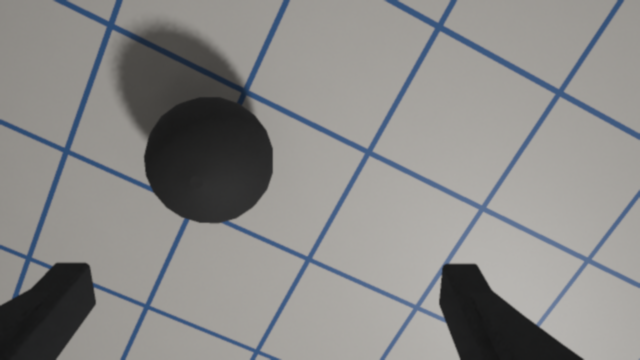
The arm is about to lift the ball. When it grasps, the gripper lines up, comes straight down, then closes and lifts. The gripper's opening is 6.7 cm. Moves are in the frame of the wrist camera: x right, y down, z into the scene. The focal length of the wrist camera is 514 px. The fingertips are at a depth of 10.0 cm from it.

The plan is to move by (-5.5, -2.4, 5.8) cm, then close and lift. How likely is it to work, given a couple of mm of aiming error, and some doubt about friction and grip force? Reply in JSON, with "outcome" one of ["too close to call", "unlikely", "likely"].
{"outcome": "unlikely"}

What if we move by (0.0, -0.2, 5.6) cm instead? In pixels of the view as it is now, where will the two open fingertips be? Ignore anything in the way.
(175, 240) and (396, 240)

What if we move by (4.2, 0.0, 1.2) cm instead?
(312, 273) and (620, 274)

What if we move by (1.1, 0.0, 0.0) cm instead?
(149, 283) and (495, 284)

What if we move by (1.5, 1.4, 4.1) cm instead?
(216, 303) and (461, 303)
